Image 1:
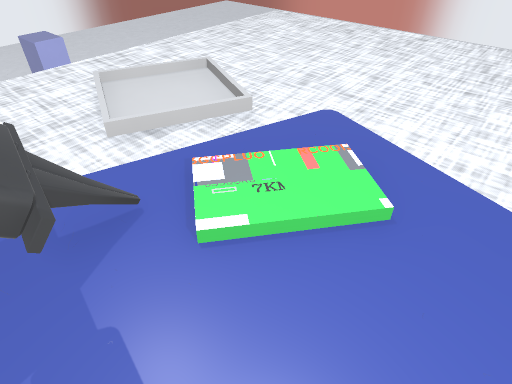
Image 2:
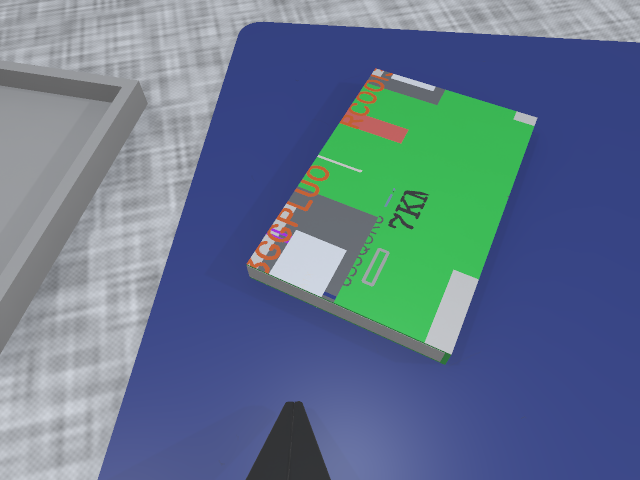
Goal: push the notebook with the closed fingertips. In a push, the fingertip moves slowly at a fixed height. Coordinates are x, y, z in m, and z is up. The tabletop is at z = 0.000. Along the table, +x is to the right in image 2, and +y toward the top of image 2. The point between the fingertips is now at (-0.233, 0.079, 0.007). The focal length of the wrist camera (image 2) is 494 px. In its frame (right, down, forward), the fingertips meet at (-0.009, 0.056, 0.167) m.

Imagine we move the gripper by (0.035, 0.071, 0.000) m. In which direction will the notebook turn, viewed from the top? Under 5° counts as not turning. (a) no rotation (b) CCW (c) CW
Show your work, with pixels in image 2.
The push goes from (294, 405) to (383, 230).
In image 2, it goes mostly up.
The center of mass is at (404, 191).
The push's line passes through the center of mass.
Pushing up, through the center of mass, slides it with almost no turn.
Answer: a
